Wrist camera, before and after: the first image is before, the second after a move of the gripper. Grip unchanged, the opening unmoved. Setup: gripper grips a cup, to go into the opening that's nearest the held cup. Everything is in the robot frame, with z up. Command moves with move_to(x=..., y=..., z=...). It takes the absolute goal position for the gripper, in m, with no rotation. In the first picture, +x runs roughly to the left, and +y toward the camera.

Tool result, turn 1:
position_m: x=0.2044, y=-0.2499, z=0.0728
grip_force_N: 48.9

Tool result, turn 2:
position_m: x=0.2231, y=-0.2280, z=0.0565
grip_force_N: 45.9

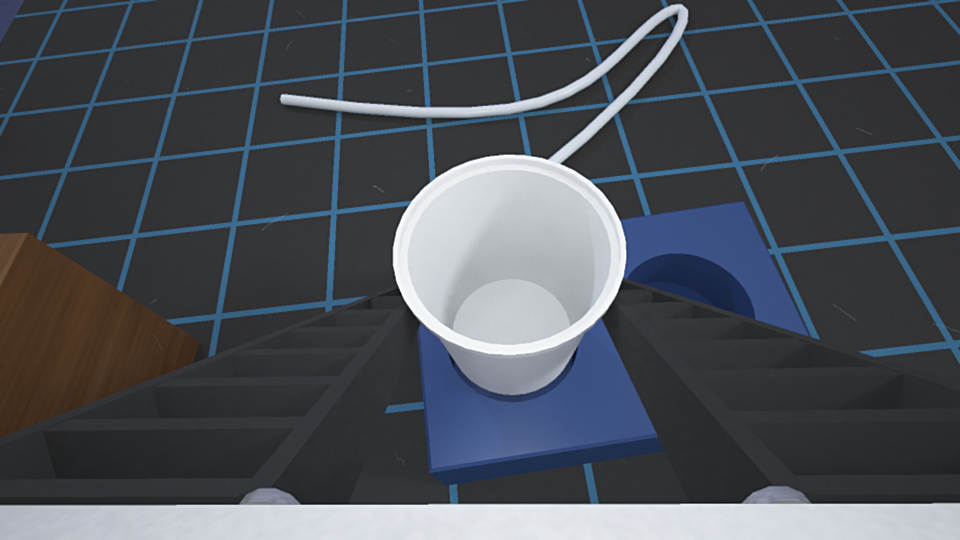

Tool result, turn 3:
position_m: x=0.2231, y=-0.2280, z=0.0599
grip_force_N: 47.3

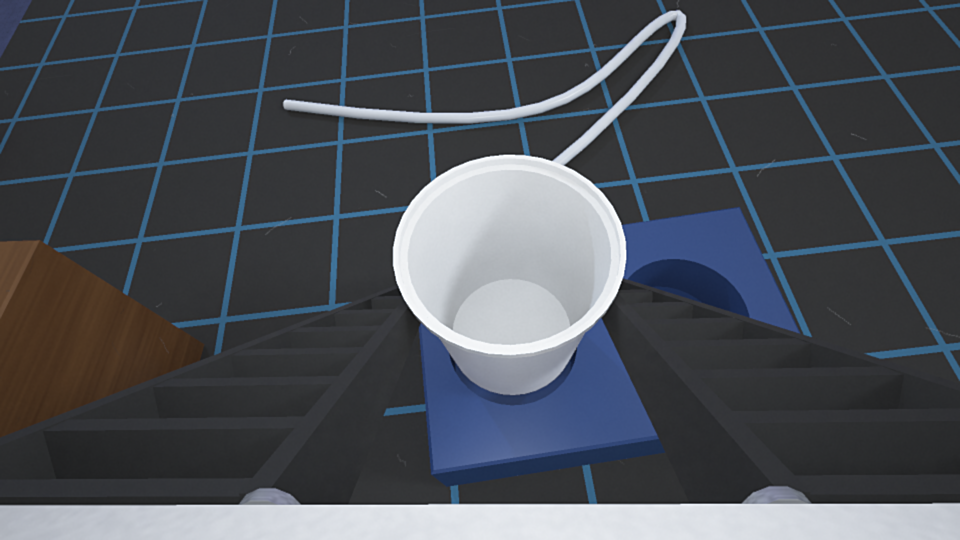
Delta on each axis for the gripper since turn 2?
x=0.0000, y=0.0000, z=0.0034
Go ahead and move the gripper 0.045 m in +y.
move_to(x=0.2231, y=-0.1830, z=0.0599)
